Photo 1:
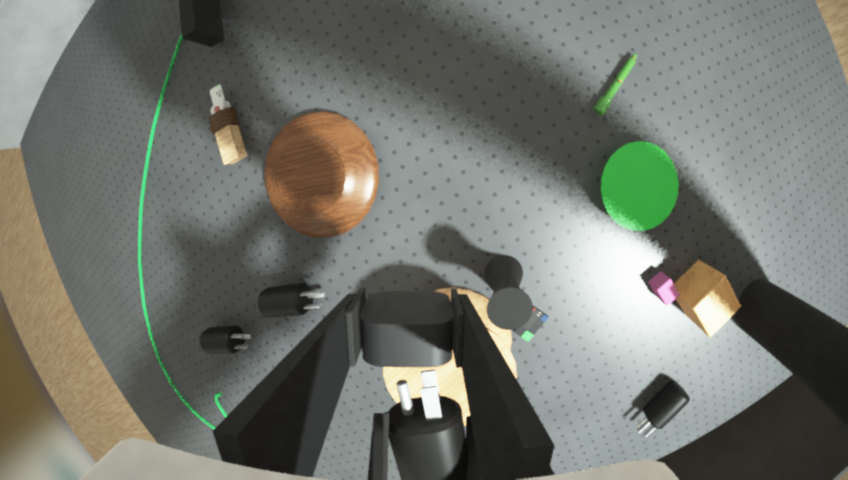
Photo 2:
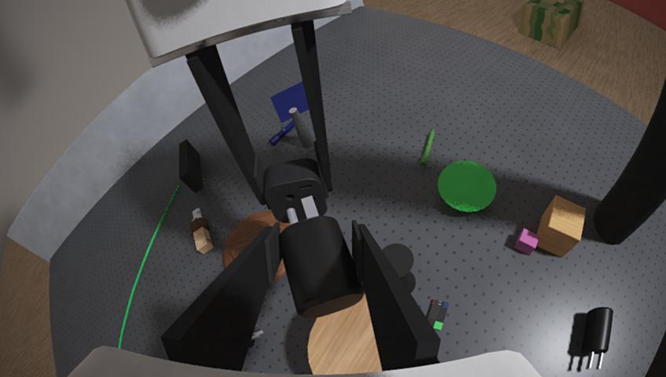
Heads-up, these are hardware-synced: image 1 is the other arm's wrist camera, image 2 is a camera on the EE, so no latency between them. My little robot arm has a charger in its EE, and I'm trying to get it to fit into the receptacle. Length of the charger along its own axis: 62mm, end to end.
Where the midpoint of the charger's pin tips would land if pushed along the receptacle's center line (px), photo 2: [298, 192]
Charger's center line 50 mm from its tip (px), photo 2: [325, 285]
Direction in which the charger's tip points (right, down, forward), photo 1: [-0.15, -0.97, -0.20]
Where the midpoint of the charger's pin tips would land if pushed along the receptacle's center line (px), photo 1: [415, 356]
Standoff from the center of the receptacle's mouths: 11.4 mm
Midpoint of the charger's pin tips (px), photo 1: [415, 380]
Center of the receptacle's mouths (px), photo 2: [299, 195]
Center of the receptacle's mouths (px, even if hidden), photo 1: [415, 352]
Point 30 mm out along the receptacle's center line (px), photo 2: [304, 237]

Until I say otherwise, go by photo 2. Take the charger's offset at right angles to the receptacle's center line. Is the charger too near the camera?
Yes

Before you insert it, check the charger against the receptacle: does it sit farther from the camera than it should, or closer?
Closer

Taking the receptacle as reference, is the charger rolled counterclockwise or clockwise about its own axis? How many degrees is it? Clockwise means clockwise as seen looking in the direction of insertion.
0°
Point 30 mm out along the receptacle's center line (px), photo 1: [415, 411]
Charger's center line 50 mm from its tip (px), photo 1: [433, 462]
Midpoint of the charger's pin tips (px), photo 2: [300, 206]

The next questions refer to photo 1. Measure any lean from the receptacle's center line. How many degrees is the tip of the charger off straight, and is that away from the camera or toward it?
2°, toward the camera

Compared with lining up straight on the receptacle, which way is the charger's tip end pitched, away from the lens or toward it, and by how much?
Toward the lens, 2°
